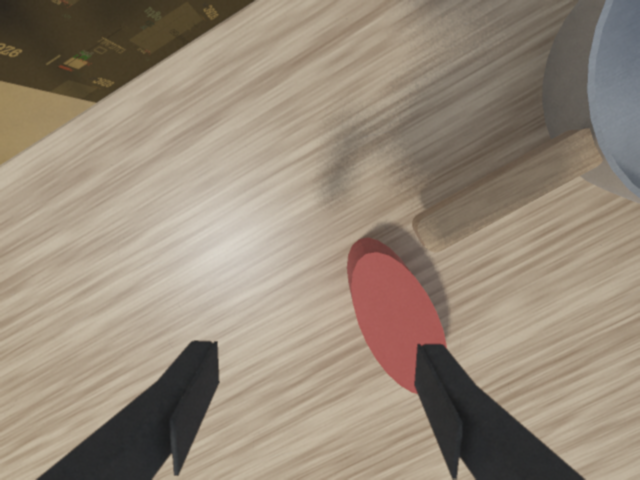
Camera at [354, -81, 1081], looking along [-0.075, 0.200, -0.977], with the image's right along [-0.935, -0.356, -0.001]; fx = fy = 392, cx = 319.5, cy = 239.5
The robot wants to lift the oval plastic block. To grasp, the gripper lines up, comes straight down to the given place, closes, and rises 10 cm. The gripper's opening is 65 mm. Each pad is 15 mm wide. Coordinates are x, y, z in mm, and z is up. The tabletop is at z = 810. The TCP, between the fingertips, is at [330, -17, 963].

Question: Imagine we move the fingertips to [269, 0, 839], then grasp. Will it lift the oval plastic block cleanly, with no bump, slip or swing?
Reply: Yes.

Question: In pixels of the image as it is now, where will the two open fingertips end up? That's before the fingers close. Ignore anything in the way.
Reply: [347, 316] and [445, 317]

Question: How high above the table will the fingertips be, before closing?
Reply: 29 mm

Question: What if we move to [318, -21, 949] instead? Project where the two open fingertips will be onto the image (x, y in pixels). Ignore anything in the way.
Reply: [263, 343] and [440, 346]

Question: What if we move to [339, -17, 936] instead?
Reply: [215, 319] and [378, 321]
